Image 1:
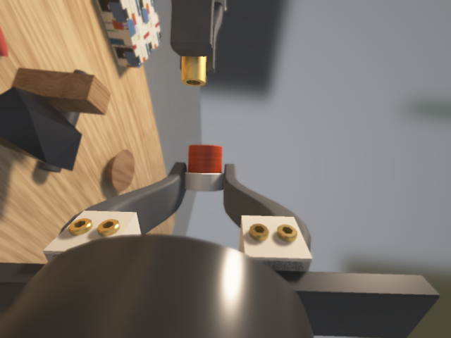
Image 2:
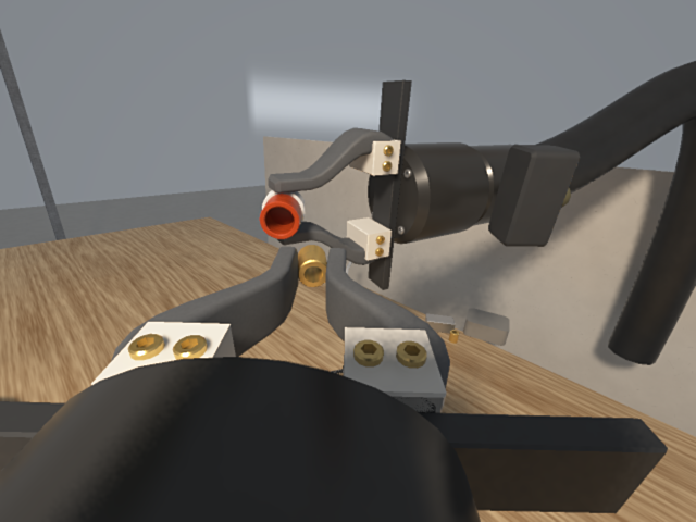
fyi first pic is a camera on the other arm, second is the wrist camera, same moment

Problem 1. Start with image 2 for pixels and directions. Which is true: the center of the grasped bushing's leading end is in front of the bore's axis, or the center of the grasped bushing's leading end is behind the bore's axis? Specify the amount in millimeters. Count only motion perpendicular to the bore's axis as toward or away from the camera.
Behind, 1.0 mm
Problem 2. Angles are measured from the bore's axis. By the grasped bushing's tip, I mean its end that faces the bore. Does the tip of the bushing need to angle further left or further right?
Further right
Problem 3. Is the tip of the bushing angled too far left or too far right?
Too far left
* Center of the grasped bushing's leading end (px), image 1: [193, 82]
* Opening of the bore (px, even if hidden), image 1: [205, 146]
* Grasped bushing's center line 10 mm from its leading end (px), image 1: [193, 60]
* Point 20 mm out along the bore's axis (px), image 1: [206, 110]
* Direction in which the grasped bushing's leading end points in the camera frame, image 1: [-0.03, 0.99, 0.10]
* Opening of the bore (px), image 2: [279, 221]
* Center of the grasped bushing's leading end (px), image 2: [311, 257]
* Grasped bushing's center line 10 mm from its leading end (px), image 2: [313, 269]
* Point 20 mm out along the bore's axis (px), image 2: [273, 237]
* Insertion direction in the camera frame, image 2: [-0.07, -0.45, 0.89]
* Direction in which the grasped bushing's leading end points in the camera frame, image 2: [-0.15, -0.45, 0.88]
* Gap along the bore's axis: 28.5 mm
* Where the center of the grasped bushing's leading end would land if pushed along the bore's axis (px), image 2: [313, 231]
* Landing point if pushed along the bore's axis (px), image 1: [191, 142]
